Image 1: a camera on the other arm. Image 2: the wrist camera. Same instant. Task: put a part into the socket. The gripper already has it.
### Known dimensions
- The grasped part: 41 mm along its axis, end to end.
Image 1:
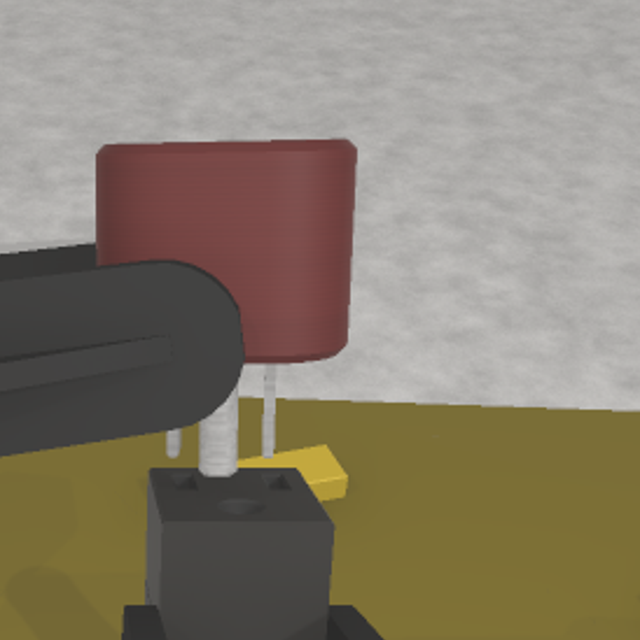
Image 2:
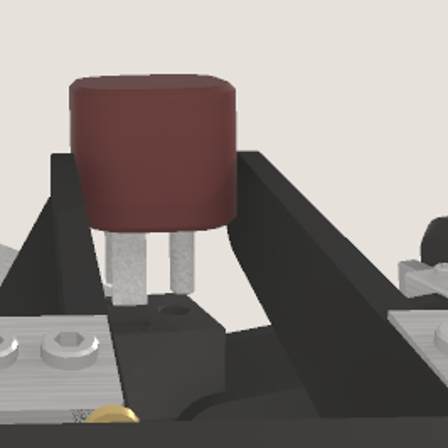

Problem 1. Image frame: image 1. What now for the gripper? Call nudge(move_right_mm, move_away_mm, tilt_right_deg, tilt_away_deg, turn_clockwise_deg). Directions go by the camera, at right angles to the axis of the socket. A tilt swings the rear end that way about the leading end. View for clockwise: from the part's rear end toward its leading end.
nudge(2.3, 0.9, 1, -2, -9)
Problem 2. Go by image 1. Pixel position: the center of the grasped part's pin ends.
(219, 462)
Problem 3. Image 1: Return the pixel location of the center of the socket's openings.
(235, 492)
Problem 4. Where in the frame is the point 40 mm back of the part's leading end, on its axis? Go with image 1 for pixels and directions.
(225, 149)
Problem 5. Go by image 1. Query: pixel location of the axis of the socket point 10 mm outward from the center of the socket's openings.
(238, 420)
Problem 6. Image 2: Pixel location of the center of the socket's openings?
(145, 311)
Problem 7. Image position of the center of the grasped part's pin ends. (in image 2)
(152, 292)
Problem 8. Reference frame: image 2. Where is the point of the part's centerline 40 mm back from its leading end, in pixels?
(149, 86)
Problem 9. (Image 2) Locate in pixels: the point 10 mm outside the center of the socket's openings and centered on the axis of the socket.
(145, 261)
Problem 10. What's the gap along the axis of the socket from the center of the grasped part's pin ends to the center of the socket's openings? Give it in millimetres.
4.4 mm
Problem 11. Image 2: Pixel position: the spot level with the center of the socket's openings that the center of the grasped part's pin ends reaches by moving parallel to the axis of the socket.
(151, 315)
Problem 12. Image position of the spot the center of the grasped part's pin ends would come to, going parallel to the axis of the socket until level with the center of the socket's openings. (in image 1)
(217, 494)
